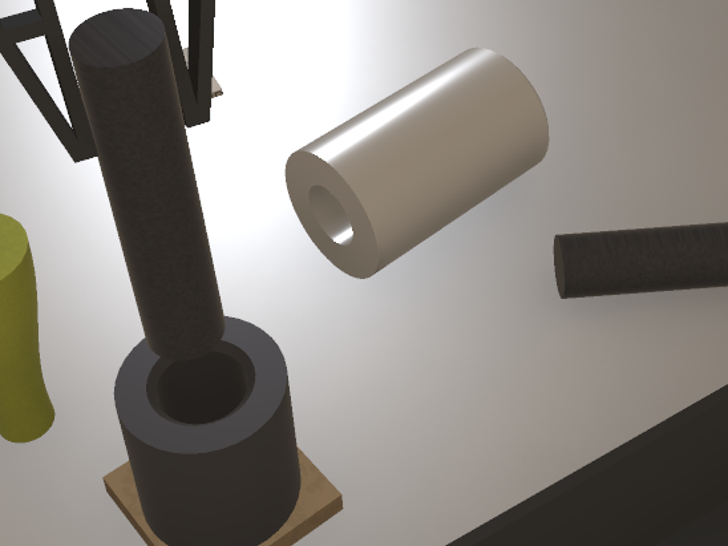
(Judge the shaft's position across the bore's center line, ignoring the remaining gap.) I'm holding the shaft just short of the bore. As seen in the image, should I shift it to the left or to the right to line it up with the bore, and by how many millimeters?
To the right, 1.0 mm
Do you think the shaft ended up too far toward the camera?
No
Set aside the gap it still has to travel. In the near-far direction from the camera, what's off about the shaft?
It's too far from the camera.
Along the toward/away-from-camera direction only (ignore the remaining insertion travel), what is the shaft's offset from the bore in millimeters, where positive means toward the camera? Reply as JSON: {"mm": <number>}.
{"mm": -3.9}
